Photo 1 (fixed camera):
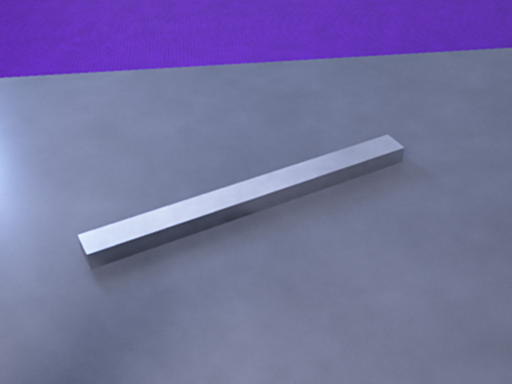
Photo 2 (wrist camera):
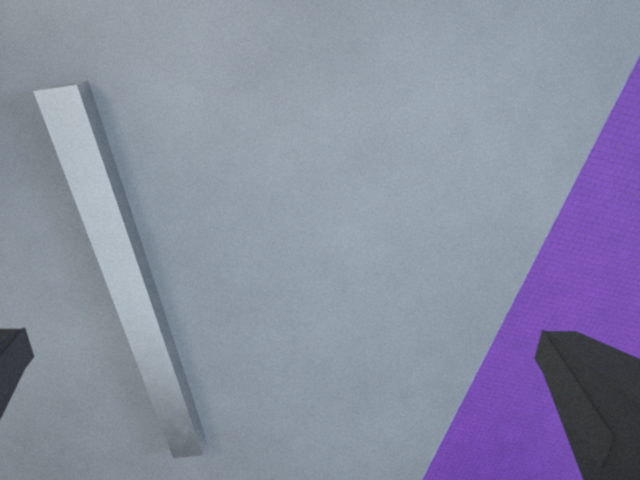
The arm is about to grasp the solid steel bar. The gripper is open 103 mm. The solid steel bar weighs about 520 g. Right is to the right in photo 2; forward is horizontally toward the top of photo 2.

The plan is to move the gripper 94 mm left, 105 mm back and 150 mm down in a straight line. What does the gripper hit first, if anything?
Nothing
